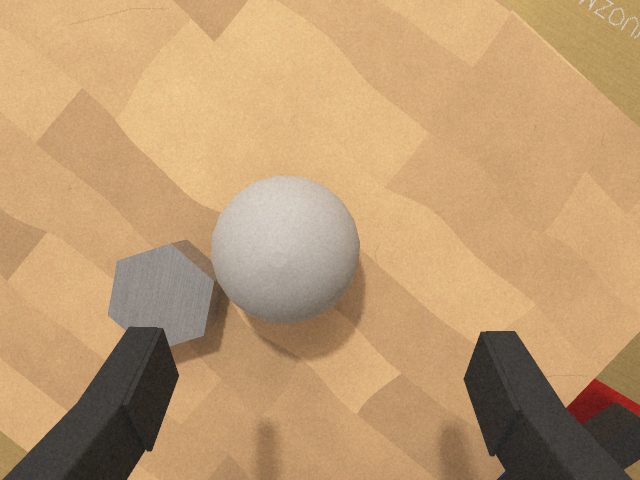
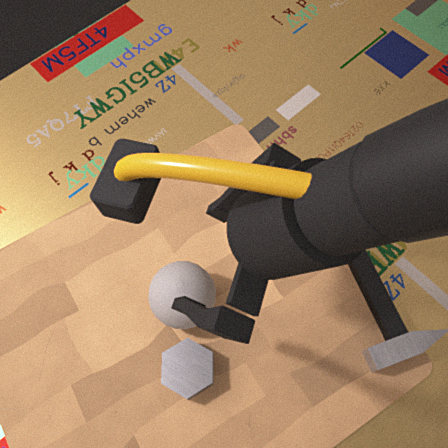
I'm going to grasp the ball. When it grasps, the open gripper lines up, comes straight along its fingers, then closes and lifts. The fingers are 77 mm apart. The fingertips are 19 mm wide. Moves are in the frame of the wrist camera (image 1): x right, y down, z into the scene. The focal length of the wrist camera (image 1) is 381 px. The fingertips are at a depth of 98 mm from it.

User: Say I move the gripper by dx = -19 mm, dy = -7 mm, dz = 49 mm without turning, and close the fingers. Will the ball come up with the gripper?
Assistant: No.

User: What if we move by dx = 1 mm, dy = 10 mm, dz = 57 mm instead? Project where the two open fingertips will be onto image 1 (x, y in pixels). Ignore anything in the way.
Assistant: (229, 334) and (417, 336)
